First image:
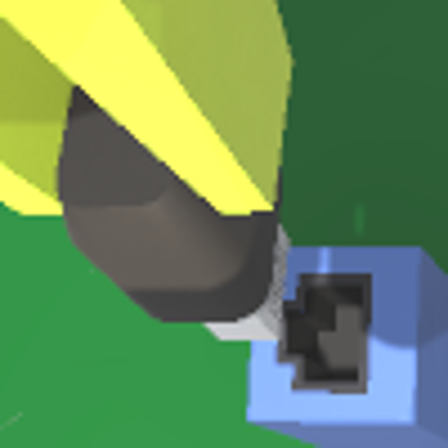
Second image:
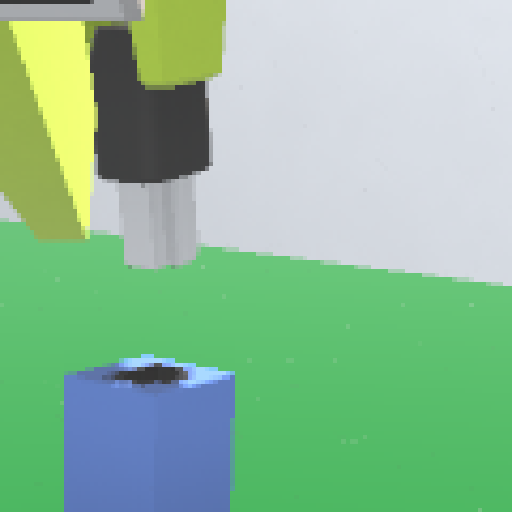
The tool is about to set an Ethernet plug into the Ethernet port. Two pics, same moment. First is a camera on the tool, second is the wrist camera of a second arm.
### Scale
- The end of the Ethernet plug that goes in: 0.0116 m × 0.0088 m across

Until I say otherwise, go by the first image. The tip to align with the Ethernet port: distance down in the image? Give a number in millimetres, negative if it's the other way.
1.2
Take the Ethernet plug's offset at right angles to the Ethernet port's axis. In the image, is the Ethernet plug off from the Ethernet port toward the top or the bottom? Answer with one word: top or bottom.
top
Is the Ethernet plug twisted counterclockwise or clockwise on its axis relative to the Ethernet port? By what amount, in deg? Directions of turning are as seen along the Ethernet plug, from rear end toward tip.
0 degrees
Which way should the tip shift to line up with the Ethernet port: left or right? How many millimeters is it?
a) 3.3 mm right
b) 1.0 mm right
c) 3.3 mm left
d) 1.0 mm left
a
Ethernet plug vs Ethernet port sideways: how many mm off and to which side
3.3 mm, left
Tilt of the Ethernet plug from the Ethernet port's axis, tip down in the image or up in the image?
Down
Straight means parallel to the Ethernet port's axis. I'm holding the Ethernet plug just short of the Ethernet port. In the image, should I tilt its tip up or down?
Up
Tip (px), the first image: (255, 290)
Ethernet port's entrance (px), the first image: (332, 333)
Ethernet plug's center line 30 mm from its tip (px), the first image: (159, 174)
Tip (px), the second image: (162, 259)
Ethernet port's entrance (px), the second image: (150, 373)
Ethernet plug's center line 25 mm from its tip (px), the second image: (150, 112)
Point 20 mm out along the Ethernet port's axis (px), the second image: (152, 261)
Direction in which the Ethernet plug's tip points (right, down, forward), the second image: [0.04, 0.95, 0.32]
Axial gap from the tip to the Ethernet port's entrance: 20.8 mm
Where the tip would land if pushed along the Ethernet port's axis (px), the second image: (160, 377)
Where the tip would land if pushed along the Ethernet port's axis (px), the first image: (306, 323)
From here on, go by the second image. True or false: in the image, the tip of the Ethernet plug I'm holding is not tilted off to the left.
True
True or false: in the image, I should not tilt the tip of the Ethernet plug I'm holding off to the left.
False
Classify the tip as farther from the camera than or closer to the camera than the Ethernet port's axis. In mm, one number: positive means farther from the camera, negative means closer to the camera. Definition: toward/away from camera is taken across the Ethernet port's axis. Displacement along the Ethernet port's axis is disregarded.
-3.0
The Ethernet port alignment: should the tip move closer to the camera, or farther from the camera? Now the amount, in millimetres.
Farther, 3.0 mm
